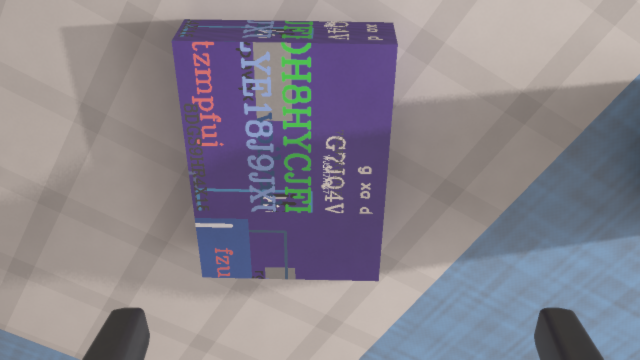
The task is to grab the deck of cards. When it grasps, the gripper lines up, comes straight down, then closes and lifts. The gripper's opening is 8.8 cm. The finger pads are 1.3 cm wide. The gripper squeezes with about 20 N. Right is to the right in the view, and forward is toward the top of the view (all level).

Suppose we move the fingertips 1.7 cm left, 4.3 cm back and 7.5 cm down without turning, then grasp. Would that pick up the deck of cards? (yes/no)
yes
